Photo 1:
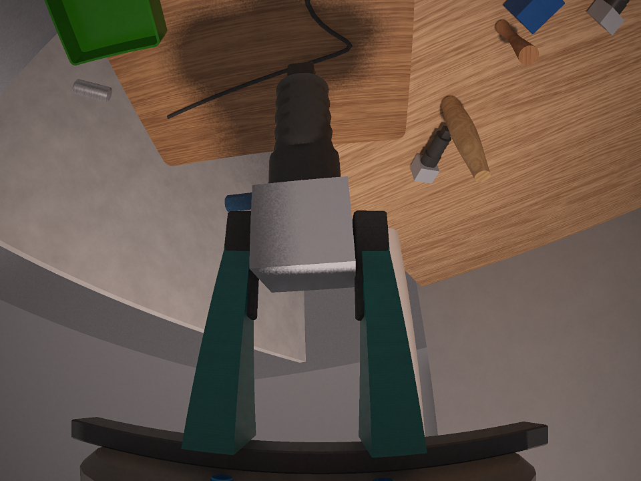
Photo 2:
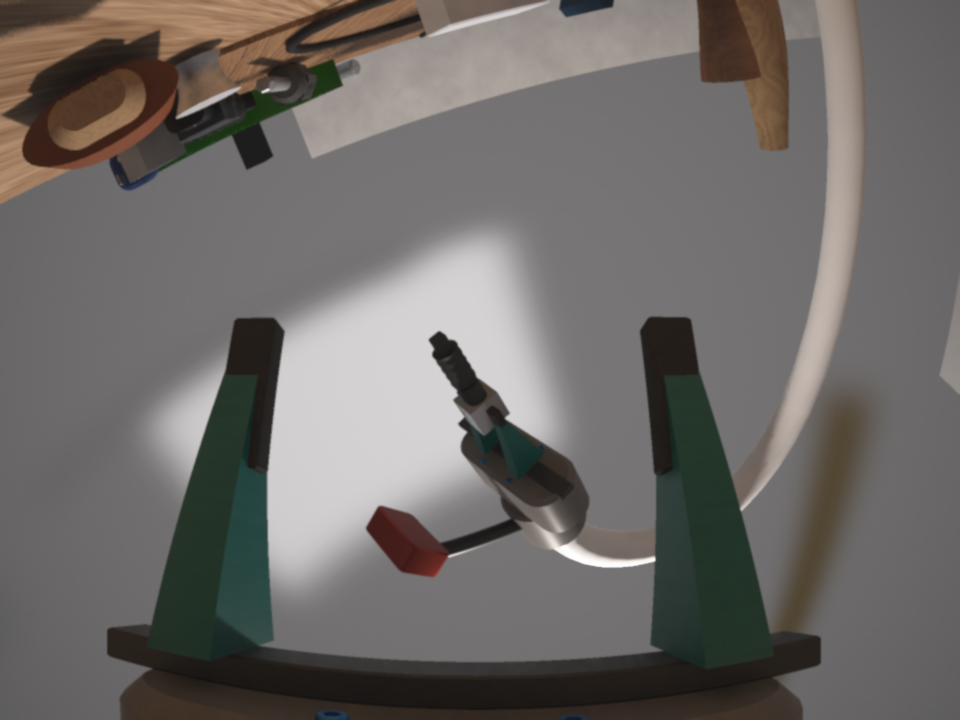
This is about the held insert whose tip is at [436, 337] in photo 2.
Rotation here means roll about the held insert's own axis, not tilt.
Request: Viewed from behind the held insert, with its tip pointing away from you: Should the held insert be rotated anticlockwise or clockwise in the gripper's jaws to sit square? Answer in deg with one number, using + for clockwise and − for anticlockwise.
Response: 5.2
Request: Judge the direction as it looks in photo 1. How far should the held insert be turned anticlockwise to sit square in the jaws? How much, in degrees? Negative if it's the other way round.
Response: -5.2
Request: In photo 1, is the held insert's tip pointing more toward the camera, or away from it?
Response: away
